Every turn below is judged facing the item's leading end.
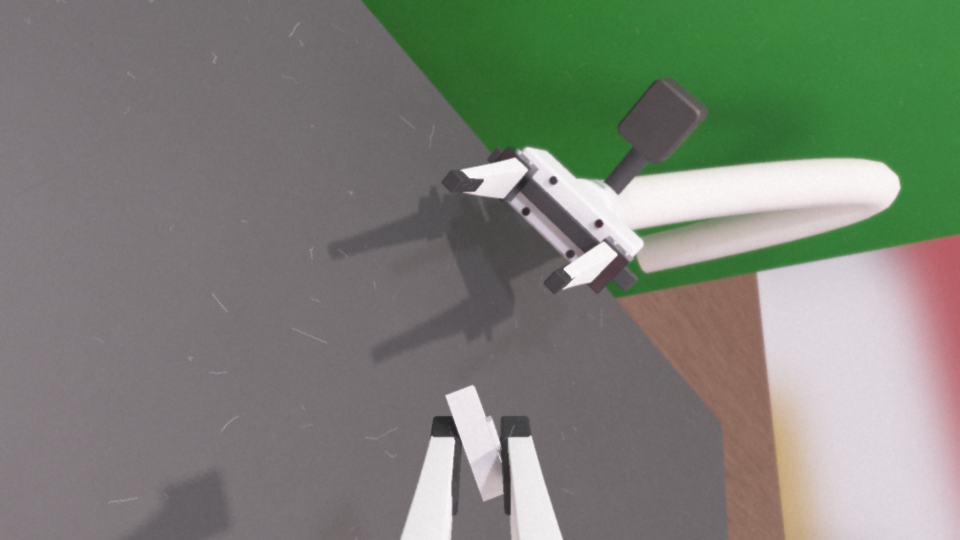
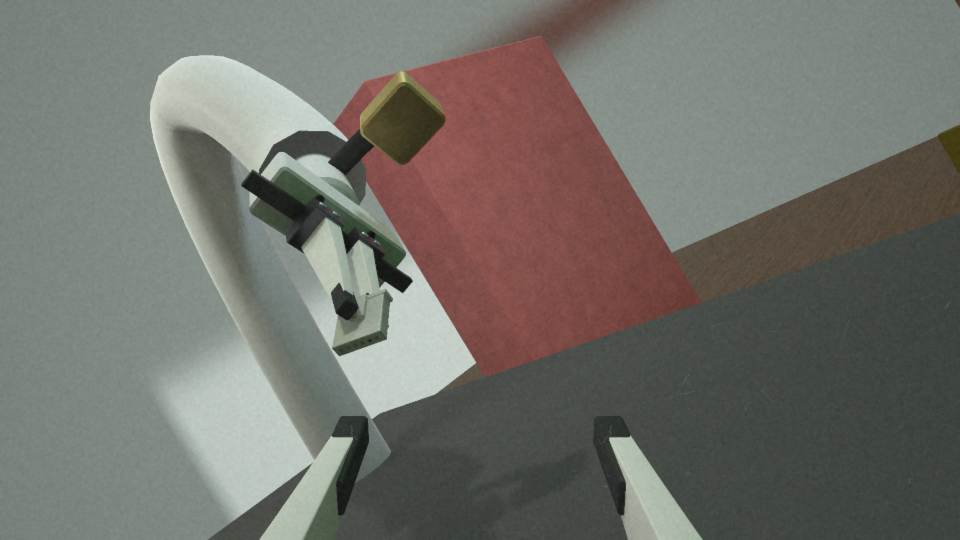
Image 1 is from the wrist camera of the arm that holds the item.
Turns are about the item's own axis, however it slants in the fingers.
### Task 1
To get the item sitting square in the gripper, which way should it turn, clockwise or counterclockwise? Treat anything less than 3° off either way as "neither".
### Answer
counterclockwise
